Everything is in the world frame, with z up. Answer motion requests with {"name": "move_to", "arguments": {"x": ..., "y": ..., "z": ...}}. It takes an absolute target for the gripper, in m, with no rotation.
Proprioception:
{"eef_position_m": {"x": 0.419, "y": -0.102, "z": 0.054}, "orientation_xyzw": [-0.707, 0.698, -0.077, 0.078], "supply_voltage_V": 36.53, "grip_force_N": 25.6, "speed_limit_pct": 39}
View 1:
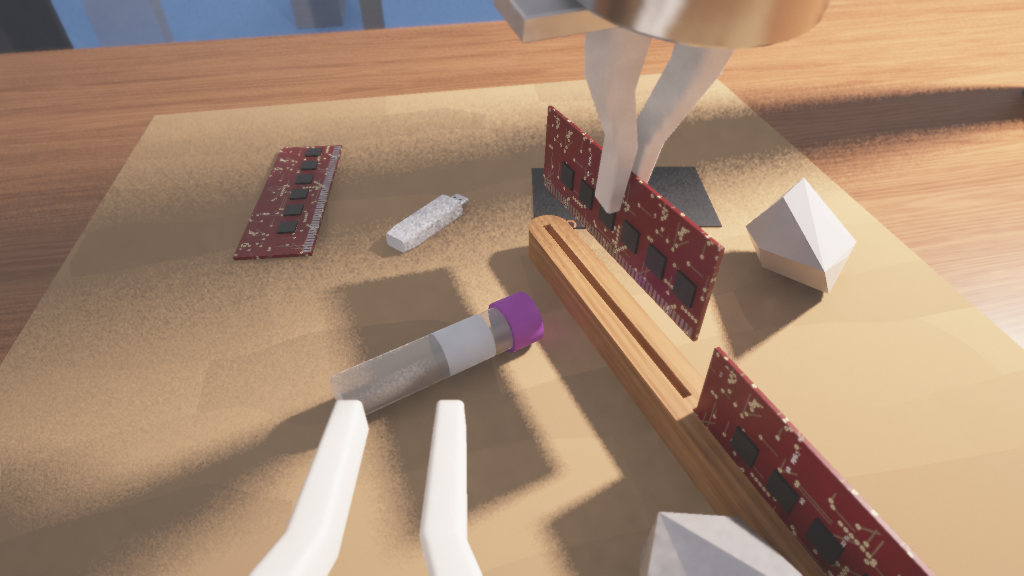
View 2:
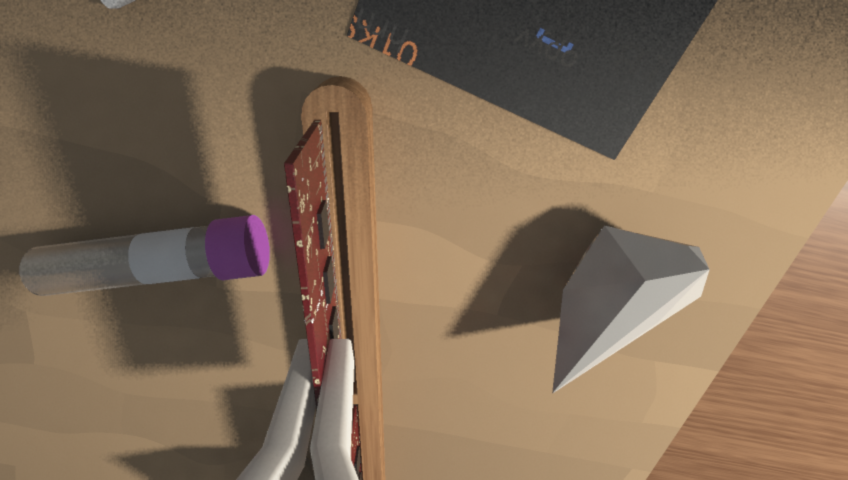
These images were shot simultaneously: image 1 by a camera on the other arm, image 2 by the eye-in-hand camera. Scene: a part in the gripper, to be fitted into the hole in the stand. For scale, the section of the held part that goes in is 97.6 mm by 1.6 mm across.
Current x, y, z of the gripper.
{"x": 0.419, "y": -0.102, "z": 0.054}
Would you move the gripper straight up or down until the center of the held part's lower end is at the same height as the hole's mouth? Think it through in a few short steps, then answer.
Now at {"x": 0.419, "y": -0.102, "z": 0.054}
Move by {"x": 0.000, "y": 0.000, "z": -0.019}
x: 0.419 + 0.000 = 0.419
y: -0.102 + 0.000 = -0.102
z: 0.054 - 0.019 = 0.035
So: {"name": "move_to", "arguments": {"x": 0.419, "y": -0.102, "z": 0.035}}
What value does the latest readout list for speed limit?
39%
